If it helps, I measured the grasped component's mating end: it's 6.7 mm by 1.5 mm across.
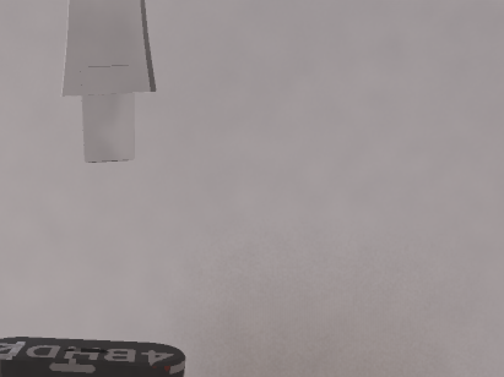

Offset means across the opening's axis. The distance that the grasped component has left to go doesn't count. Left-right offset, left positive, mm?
-2.4 mm
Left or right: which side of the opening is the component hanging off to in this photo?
right
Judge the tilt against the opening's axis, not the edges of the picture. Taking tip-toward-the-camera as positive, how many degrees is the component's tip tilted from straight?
-5 degrees
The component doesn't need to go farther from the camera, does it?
Yes, it does.
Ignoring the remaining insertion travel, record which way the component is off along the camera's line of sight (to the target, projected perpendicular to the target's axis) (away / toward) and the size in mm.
Toward, 2.2 mm
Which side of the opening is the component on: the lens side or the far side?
the lens side
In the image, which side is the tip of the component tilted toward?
Right
